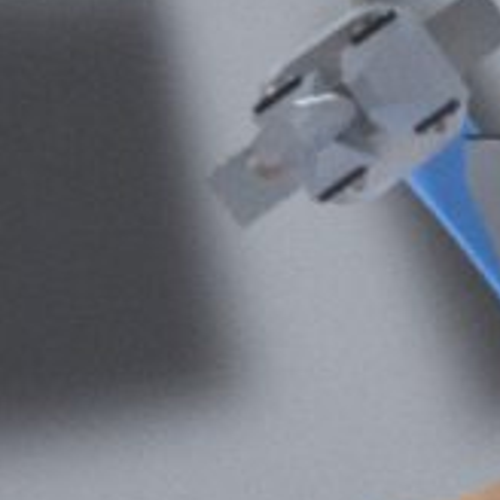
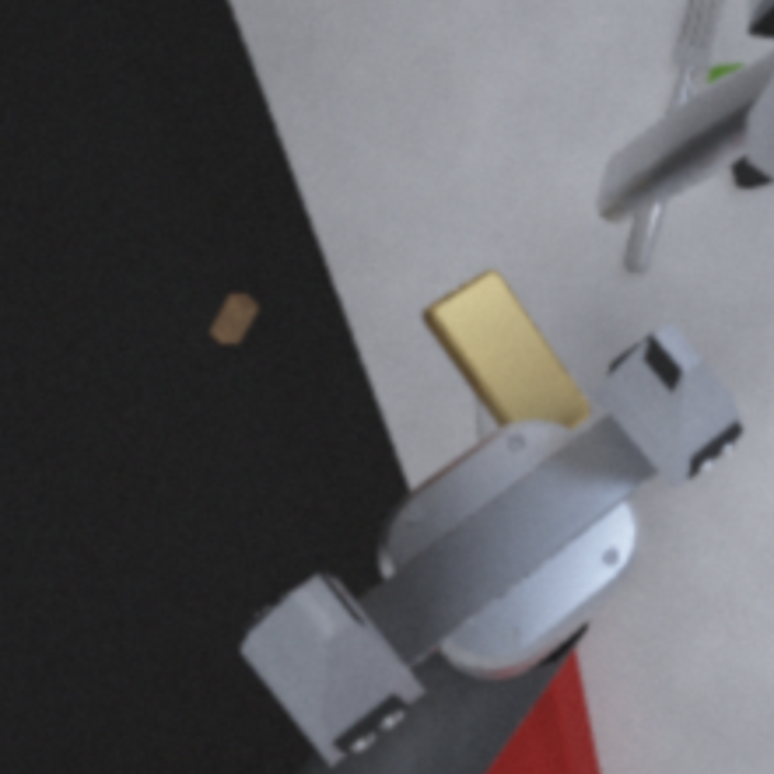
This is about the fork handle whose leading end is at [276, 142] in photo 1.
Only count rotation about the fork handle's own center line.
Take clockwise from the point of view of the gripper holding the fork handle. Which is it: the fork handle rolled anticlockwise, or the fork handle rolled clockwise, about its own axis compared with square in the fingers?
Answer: Clockwise
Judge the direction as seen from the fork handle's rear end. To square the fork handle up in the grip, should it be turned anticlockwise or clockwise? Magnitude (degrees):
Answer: Anticlockwise, 17°
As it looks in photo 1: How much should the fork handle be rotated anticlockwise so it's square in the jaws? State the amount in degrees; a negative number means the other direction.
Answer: -17
